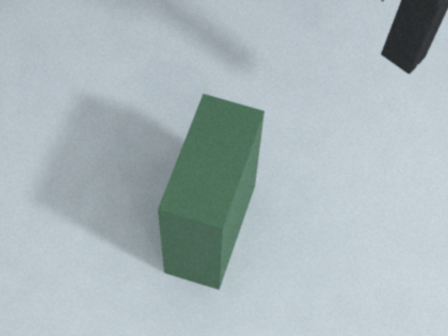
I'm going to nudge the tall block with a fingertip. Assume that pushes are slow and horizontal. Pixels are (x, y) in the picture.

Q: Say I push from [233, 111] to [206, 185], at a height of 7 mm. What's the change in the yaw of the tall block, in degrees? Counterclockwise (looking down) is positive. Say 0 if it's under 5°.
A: 10

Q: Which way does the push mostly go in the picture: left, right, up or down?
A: down
